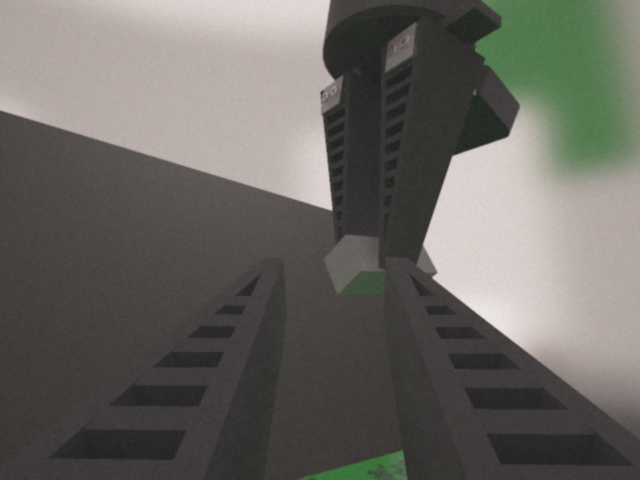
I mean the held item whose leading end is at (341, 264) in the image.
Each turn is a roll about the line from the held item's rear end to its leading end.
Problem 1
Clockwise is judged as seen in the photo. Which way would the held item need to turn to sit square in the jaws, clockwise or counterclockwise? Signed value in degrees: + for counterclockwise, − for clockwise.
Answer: -29
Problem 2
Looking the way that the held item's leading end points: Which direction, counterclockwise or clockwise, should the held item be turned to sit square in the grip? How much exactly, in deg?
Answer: counterclockwise, 29°
